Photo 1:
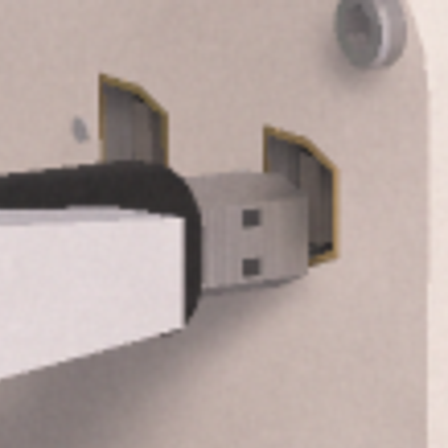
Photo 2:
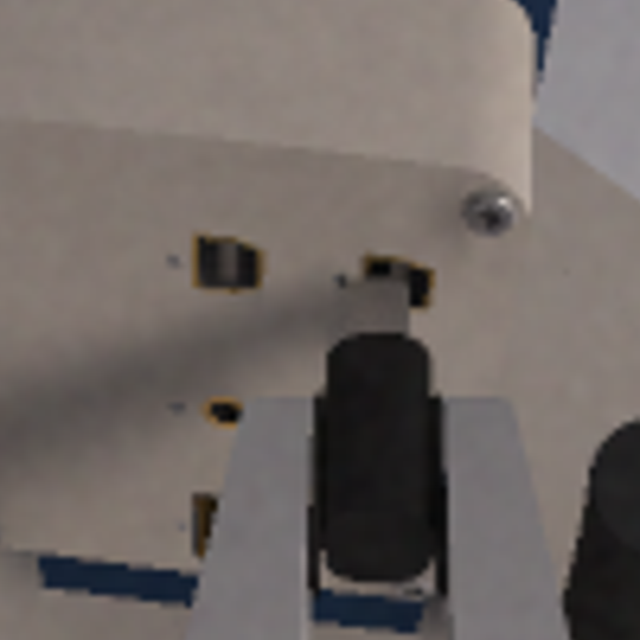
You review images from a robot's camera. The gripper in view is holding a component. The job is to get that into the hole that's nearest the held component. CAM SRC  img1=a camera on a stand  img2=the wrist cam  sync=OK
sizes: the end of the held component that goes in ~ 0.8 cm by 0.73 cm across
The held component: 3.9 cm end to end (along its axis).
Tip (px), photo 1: (277, 229)
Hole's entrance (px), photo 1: (300, 200)
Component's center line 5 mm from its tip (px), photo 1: (225, 236)
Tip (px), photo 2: (378, 301)
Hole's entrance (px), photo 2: (396, 285)
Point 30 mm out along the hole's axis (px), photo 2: (375, 484)
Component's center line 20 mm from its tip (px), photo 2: (378, 418)
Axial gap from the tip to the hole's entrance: 0.7 mm
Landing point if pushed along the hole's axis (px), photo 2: (379, 297)
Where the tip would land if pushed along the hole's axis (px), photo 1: (285, 228)
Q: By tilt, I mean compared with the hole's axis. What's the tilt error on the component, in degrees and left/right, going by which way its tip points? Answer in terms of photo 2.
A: 4° left
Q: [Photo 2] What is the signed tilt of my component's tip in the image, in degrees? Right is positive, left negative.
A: -4°
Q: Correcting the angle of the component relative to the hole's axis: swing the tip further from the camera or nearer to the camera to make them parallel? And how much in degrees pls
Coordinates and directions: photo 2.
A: 6 degrees nearer
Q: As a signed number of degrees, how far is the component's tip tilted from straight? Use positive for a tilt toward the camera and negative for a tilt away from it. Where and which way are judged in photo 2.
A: -6°
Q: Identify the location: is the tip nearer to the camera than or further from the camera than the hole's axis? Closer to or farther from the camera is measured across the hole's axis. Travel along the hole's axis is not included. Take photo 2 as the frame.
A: Further
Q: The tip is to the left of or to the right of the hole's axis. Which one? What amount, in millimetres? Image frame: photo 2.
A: 1.9 mm left
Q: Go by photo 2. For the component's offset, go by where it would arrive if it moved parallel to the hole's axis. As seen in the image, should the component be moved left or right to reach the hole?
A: Right
